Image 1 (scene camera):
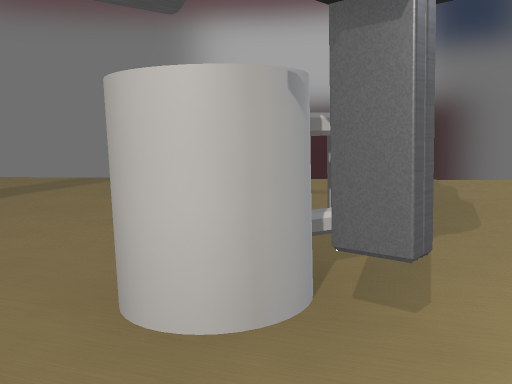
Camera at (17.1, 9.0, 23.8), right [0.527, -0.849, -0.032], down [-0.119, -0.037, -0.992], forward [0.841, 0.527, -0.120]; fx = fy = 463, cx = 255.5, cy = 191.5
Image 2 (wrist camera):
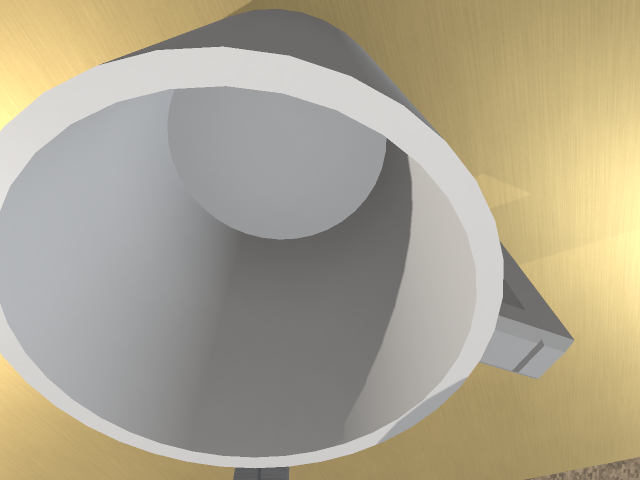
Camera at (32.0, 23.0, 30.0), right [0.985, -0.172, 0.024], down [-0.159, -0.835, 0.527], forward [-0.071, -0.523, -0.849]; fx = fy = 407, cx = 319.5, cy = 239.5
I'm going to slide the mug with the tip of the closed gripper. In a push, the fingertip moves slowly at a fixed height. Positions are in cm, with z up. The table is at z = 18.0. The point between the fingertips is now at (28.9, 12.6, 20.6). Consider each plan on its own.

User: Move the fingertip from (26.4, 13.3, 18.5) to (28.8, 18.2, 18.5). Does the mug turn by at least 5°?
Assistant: Yes

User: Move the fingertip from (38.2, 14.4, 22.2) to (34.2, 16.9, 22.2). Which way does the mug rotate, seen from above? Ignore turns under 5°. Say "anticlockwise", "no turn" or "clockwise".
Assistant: no turn

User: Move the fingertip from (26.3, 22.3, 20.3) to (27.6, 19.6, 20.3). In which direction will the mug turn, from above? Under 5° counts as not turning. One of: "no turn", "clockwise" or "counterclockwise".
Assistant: counterclockwise

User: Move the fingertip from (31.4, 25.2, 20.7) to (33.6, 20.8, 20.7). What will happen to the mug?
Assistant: It slides, and turns clockwise by about 25° (seen from above).

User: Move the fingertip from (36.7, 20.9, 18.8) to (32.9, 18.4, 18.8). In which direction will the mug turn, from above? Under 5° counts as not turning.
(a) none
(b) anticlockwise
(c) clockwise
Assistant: c

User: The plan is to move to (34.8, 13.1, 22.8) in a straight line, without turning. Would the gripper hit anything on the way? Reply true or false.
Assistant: false

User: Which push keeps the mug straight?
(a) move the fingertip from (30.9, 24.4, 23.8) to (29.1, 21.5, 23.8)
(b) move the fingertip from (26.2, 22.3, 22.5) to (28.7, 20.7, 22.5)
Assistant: (b)
